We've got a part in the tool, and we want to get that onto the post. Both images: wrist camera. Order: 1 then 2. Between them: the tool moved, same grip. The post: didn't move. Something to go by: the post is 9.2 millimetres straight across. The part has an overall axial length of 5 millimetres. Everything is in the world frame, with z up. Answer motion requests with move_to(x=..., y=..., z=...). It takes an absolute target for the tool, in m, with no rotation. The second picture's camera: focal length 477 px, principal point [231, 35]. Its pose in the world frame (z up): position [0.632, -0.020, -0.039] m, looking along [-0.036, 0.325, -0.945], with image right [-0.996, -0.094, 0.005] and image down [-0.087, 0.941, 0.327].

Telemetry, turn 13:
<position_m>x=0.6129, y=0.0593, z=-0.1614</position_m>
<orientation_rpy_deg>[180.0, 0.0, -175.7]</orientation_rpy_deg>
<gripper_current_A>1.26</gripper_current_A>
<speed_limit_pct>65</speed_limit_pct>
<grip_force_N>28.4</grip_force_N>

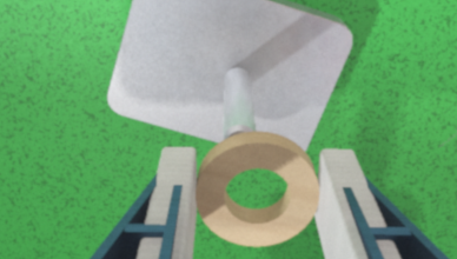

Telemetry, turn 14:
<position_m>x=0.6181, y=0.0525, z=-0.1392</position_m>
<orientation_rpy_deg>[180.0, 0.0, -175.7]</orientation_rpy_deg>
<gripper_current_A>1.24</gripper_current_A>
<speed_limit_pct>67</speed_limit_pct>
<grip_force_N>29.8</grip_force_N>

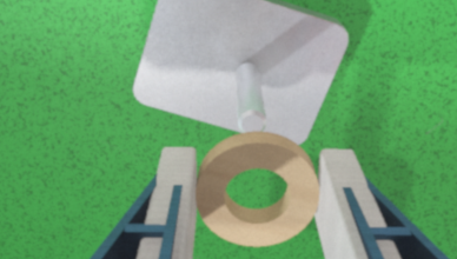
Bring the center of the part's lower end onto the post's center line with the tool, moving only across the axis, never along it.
move_to(x=0.6174, y=0.0543, z=-0.1392)
